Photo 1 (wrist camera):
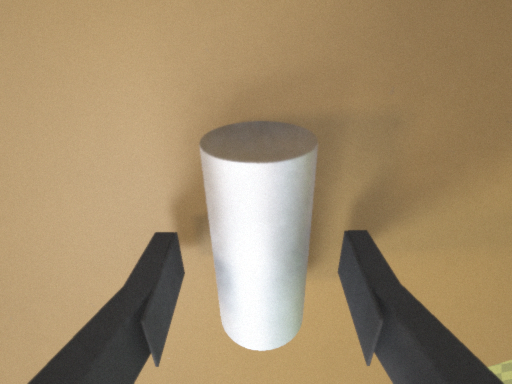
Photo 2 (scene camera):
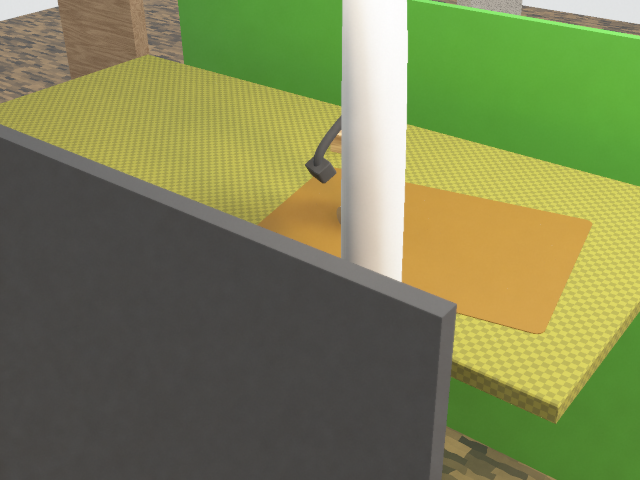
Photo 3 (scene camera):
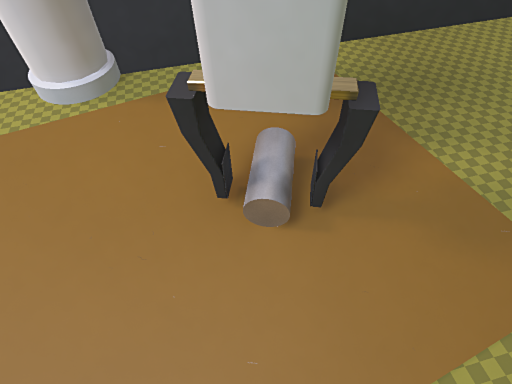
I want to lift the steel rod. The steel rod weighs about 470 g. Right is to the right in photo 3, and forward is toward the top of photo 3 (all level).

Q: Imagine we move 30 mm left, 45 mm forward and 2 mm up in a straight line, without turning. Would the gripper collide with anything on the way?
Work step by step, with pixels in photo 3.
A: Path of the gripper's tip: (269, 191) to (232, 150)
Height above the table: 10 mm to 11 mm
After 21 mm, a finger hits the steel rod at (292, 182).
Answer: Yes.
